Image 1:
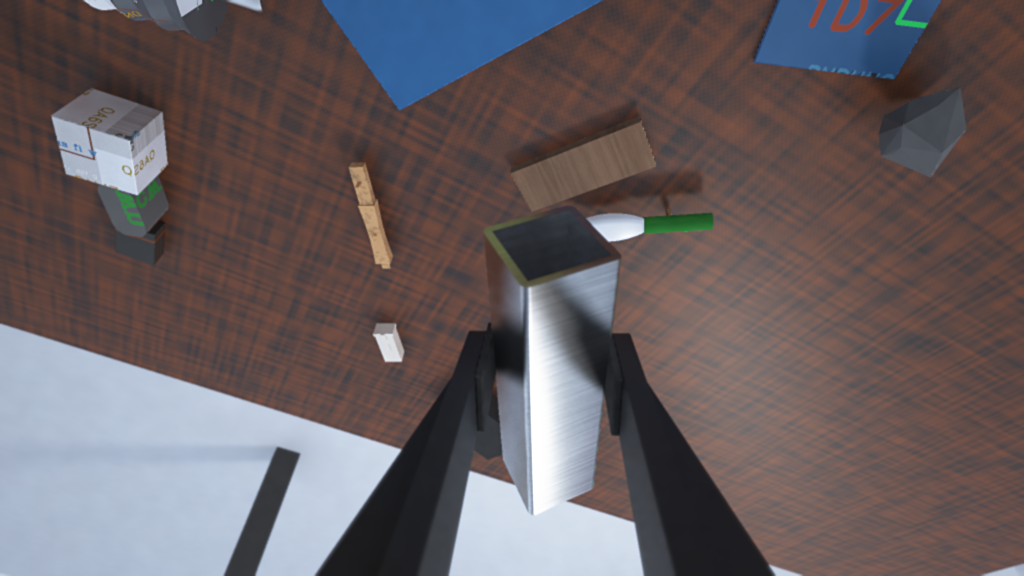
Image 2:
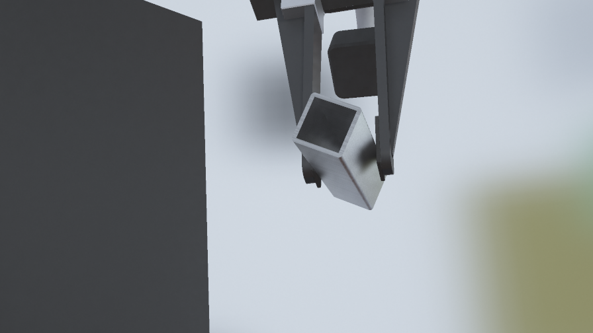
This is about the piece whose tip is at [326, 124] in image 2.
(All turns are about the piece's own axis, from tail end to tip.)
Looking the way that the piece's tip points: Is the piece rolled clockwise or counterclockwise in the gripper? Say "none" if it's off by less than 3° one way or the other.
Counterclockwise
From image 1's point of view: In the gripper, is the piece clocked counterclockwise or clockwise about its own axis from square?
Counterclockwise
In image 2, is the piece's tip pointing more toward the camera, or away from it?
Toward
